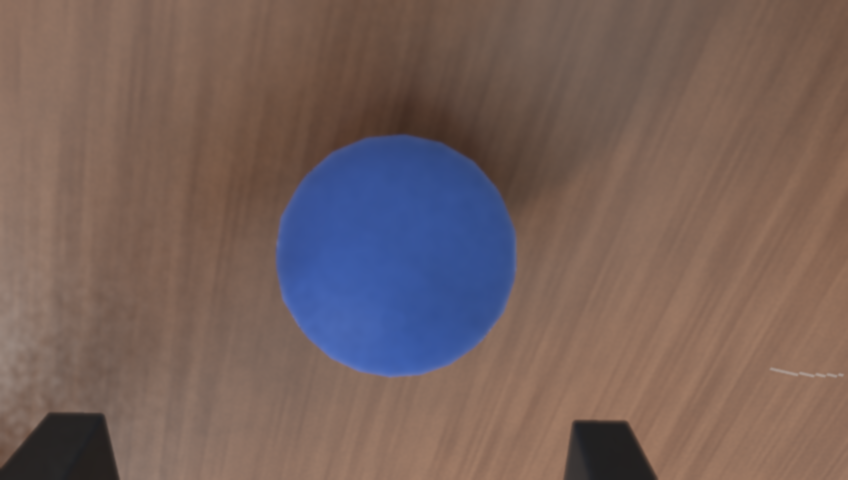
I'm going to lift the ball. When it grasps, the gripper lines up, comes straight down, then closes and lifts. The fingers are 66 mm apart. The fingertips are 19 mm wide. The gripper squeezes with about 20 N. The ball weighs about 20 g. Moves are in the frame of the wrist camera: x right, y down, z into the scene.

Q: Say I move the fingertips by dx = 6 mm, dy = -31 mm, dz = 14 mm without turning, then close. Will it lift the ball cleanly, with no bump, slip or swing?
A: Yes.
